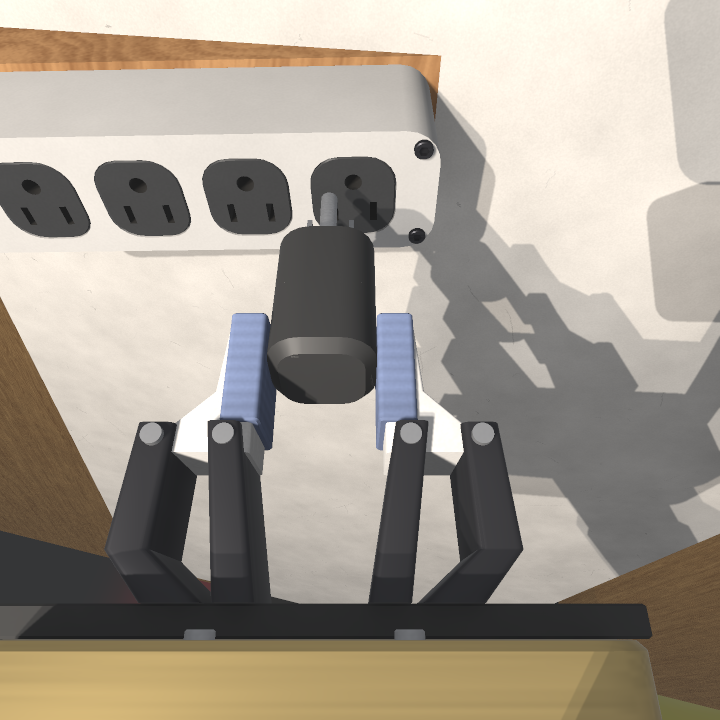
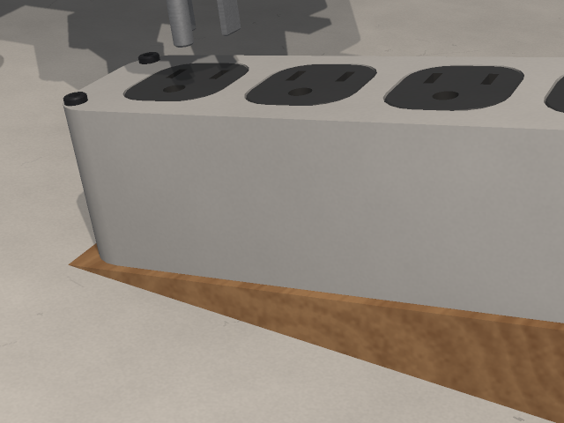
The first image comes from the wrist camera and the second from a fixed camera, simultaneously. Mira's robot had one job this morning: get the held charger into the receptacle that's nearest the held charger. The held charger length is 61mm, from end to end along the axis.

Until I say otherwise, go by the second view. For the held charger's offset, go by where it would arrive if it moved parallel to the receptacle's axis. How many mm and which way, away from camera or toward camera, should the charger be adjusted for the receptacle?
6 mm away from the camera.
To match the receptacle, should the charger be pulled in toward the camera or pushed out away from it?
Pushed out
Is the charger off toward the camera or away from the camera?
toward the camera
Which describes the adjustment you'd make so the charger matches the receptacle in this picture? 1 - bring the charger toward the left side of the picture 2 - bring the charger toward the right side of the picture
1
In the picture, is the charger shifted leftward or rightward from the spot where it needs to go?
It's shifted rightward.
